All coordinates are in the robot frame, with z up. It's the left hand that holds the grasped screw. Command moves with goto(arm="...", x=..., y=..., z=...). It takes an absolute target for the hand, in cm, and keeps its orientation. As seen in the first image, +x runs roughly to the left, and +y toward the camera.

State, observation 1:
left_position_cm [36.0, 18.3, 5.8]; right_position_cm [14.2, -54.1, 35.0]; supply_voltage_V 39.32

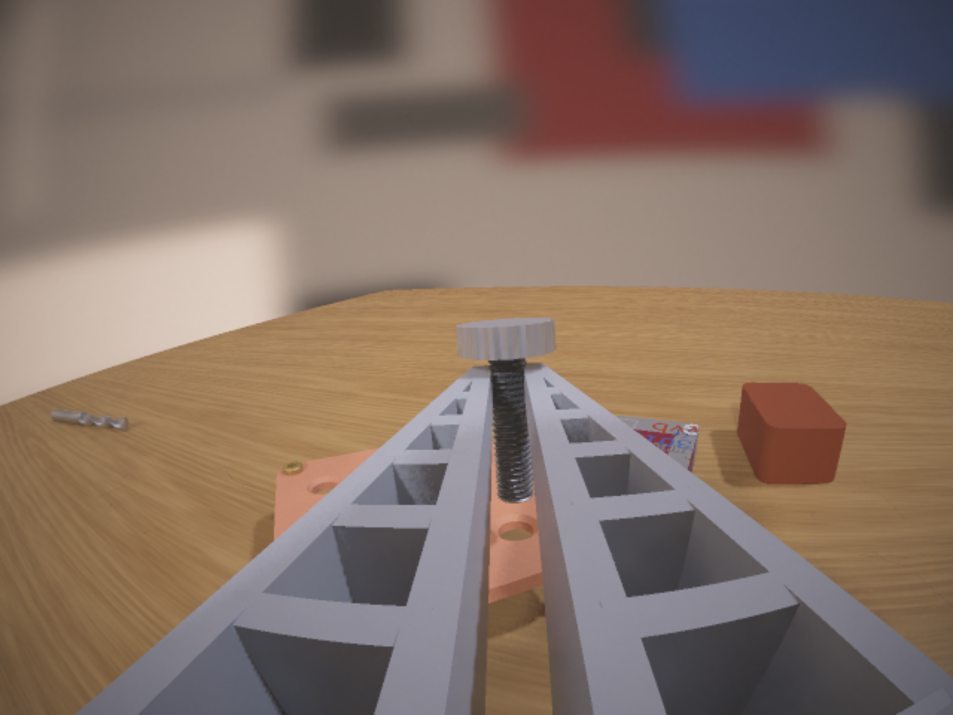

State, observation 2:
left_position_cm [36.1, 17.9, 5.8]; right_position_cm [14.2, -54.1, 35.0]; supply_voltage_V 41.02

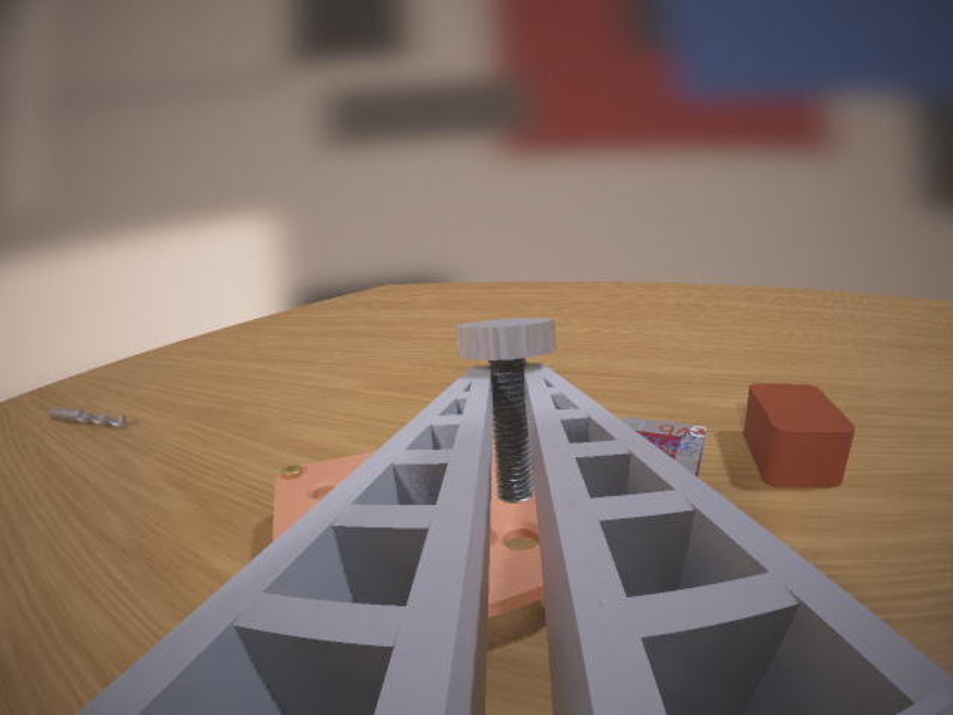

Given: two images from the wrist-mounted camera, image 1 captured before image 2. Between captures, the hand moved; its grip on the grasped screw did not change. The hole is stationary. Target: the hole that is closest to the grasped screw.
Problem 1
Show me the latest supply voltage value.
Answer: 41.02 V

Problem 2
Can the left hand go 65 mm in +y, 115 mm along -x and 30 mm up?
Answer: goto(arm="left", x=24.6, y=24.4, z=8.8)
